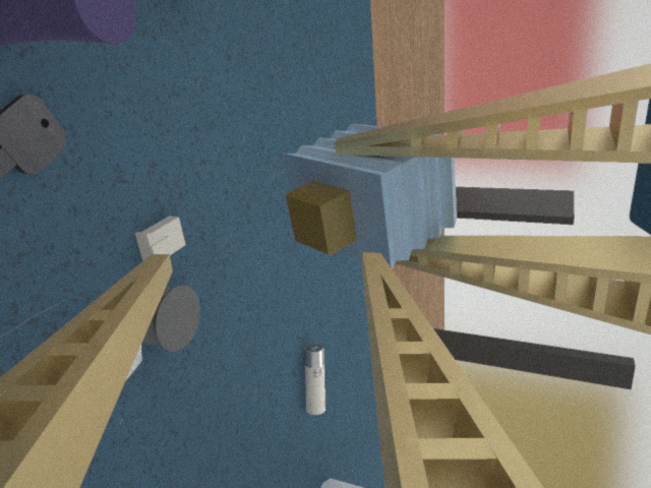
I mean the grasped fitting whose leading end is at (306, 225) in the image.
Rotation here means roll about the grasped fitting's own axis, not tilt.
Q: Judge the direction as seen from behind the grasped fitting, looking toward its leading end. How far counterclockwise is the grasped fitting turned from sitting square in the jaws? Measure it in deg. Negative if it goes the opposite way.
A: -1.3
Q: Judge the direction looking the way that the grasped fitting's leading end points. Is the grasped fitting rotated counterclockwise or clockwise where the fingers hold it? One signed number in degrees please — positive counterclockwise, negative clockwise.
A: -1.3
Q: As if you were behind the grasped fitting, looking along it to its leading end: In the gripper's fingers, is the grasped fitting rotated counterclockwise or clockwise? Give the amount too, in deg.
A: Clockwise, 1.3°
